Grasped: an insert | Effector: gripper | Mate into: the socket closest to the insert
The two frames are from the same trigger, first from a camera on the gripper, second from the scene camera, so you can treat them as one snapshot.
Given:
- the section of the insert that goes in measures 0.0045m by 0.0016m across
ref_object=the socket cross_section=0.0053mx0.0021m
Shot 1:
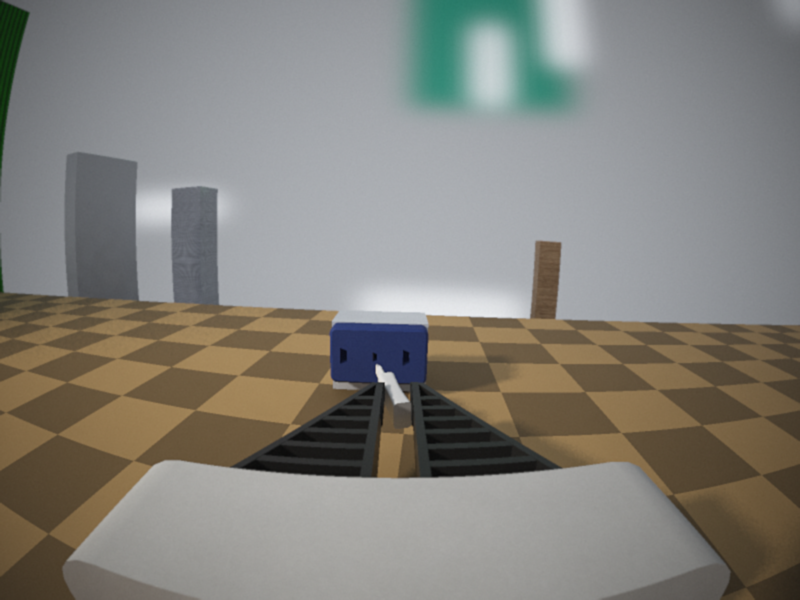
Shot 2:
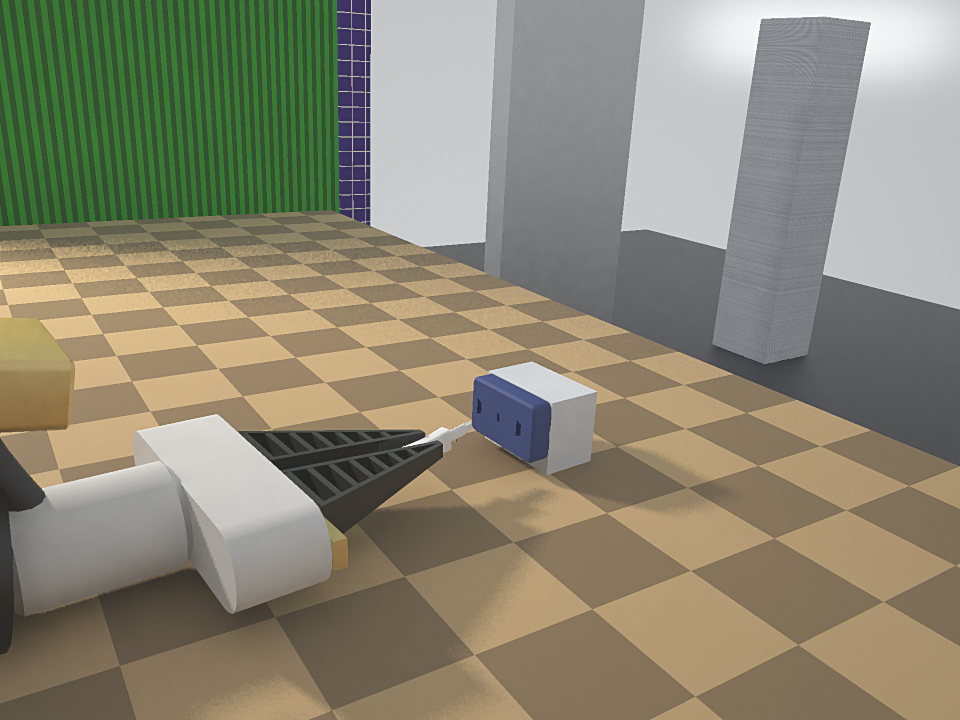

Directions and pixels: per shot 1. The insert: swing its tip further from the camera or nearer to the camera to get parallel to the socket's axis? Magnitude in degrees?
0°
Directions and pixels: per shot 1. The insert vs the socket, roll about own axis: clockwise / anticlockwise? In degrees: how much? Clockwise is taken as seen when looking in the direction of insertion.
Hard to tell from this view: somewhere between 8° clockwise and 21° anticlockwise. I'd look again from closer, or from another side.
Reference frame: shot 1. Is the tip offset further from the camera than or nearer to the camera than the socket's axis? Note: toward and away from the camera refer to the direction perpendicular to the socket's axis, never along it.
nearer
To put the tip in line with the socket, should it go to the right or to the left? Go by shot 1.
left
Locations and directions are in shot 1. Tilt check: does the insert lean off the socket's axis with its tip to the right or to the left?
left
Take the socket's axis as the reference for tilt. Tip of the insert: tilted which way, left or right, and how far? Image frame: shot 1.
15° to the left
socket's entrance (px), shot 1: (374,357)
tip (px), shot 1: (377,368)
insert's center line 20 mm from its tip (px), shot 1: (386,385)
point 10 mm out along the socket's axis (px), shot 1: (373,363)
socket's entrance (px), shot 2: (498,417)
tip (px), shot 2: (470,425)
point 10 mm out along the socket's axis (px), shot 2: (482,421)
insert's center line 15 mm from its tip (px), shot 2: (451,436)
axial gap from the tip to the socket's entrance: 19 mm
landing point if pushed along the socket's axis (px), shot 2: (501,417)
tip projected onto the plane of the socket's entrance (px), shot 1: (379,355)
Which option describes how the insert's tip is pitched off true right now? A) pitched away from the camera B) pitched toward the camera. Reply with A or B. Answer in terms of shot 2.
A
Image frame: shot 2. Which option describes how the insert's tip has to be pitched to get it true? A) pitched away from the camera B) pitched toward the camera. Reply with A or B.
B
